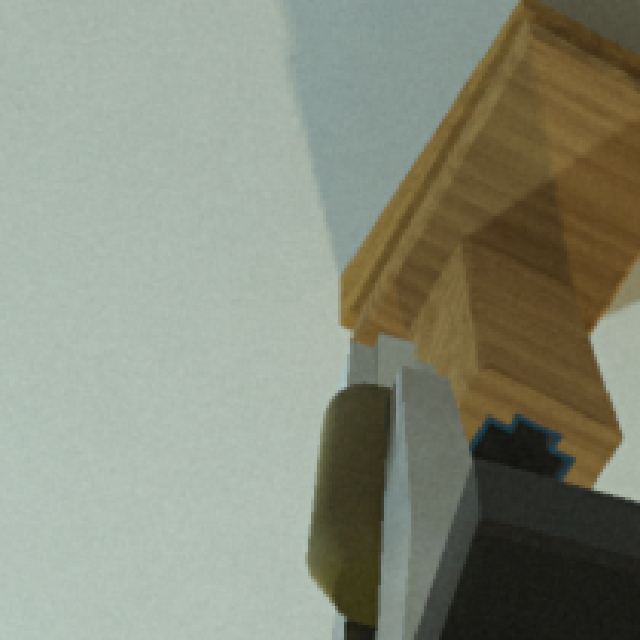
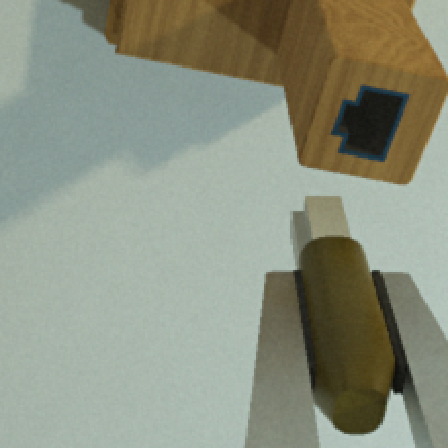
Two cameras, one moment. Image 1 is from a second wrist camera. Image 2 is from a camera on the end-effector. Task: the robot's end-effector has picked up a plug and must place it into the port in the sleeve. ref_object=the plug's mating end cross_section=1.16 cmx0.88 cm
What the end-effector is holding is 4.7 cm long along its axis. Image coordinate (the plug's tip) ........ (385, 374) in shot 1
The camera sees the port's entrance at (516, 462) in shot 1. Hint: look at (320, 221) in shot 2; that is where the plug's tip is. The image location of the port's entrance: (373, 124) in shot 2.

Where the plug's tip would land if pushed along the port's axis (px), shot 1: (385, 373)
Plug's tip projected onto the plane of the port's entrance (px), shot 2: (319, 220)
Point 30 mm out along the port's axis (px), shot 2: (407, 221)
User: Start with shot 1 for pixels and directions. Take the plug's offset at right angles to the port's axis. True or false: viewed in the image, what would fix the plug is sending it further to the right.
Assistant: True
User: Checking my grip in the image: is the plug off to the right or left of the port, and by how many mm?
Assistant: Left, 16 mm
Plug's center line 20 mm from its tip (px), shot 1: (384, 451)
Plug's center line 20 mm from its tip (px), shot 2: (334, 288)
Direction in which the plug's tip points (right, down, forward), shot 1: [0.00, -0.22, 0.98]
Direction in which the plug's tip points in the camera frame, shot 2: [0.01, -0.53, 0.85]
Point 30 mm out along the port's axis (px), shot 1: (540, 601)
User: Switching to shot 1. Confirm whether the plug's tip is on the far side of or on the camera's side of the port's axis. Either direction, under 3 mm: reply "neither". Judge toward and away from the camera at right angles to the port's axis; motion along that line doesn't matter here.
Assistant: Camera's side
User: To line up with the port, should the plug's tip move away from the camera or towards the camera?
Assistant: Away
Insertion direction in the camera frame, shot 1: [0.00, -0.22, 0.98]
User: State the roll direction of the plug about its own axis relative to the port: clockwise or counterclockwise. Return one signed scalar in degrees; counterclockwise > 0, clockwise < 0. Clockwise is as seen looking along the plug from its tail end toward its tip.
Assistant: 12
